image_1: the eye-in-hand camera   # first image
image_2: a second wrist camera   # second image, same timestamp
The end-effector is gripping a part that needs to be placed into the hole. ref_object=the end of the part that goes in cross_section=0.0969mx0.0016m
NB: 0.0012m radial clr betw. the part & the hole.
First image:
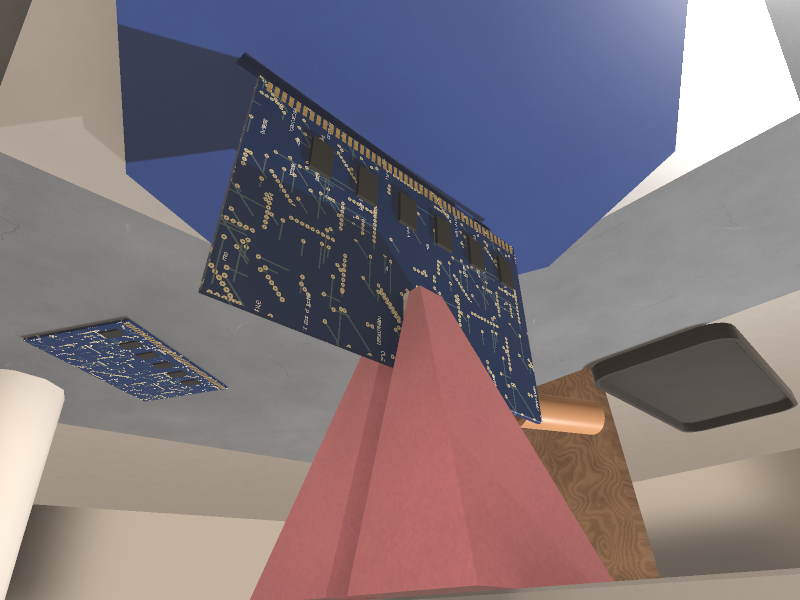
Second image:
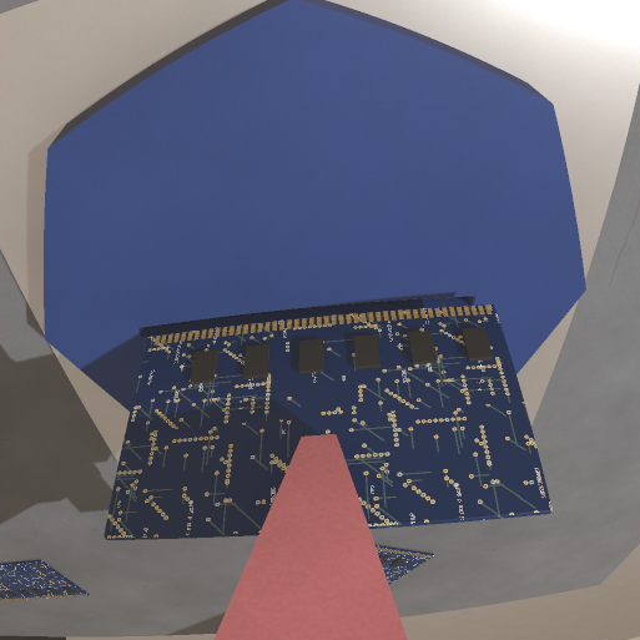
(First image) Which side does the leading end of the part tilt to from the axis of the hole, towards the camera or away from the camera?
away
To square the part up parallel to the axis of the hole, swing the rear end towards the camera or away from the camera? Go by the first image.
away
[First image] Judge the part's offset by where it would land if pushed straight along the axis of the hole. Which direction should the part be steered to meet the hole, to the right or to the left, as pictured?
It should be steered to the left.
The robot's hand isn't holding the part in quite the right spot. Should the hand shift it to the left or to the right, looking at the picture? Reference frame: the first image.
It should shift it to the left.
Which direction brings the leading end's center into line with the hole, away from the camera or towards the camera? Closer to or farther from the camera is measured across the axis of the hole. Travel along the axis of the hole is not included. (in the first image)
away
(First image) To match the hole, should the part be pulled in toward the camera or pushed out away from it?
Pushed out
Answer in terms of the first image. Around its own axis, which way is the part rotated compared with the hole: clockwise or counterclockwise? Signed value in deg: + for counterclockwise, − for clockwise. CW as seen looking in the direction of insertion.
+3.7
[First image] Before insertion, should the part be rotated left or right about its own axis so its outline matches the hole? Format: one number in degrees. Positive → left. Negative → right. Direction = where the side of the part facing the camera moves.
-3.7
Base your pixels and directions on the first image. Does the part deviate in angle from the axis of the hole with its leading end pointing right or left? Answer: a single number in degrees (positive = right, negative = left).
+3.3
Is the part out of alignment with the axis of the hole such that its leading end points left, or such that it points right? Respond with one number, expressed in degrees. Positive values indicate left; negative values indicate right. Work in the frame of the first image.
-3.3
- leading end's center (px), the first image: [408, 178]
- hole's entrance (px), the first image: [388, 163]
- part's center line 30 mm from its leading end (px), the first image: [409, 258]
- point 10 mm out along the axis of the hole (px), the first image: [389, 187]
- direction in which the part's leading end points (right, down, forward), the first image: [0.00, -0.83, 0.56]
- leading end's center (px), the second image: [317, 318]
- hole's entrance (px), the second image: [305, 314]
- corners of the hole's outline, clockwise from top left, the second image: [138, 329], [472, 297], [470, 307], [141, 338]
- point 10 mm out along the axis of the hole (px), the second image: [307, 337]
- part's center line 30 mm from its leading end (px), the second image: [318, 404]
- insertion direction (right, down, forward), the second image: [-0.07, -0.82, 0.58]
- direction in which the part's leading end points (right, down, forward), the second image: [0.00, -0.83, 0.56]
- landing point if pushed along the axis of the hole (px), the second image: [315, 300]
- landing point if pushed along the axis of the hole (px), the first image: [406, 160]
